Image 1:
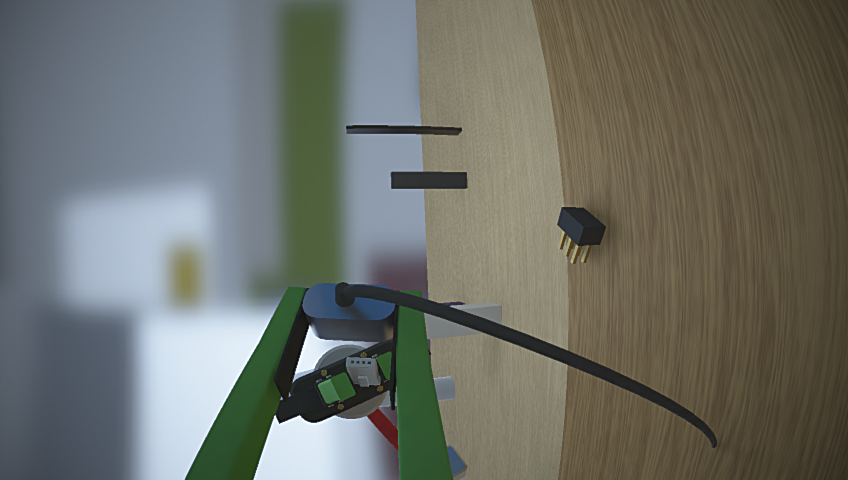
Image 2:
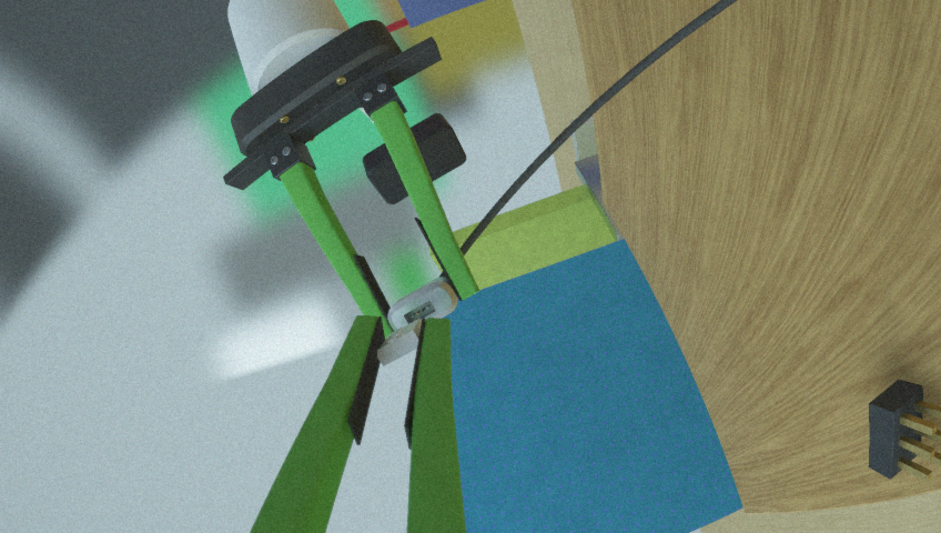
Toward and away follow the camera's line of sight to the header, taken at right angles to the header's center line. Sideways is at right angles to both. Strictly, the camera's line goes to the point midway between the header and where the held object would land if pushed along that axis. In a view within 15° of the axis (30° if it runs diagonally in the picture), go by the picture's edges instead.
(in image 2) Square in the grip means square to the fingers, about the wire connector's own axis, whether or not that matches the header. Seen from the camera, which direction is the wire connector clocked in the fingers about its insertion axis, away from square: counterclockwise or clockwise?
counterclockwise

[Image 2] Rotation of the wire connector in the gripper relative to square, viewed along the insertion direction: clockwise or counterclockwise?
Counterclockwise
